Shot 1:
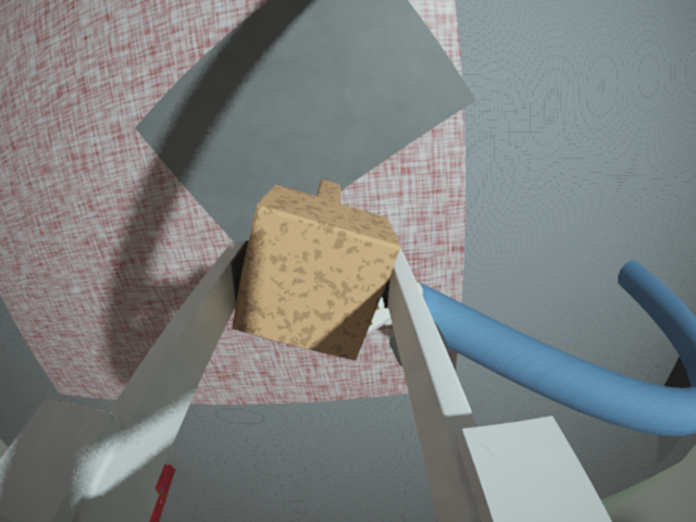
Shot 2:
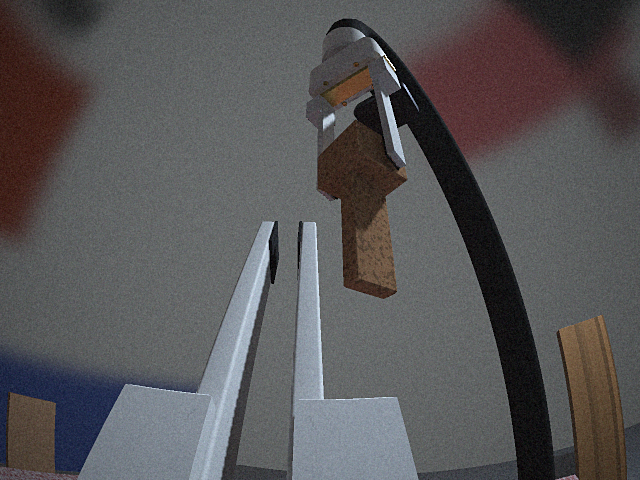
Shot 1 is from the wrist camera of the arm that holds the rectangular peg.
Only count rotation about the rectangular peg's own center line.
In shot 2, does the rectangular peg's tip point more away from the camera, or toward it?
toward

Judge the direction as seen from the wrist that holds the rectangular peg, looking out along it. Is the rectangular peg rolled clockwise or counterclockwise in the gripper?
clockwise
